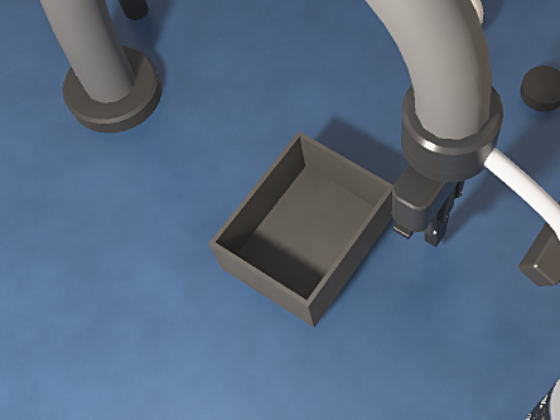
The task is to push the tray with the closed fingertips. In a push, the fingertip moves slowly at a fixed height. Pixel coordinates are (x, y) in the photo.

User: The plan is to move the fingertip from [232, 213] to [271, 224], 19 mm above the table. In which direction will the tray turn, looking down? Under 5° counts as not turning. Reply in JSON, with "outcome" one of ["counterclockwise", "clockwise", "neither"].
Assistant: {"outcome": "neither"}
